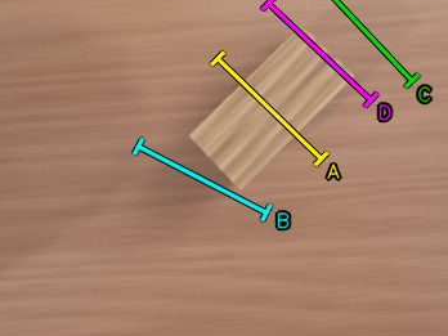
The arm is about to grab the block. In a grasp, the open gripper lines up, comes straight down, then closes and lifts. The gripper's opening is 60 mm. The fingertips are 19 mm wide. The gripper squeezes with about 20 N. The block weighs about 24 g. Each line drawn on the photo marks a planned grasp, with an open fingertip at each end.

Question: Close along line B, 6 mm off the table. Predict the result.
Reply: It slips out as the fingers close.
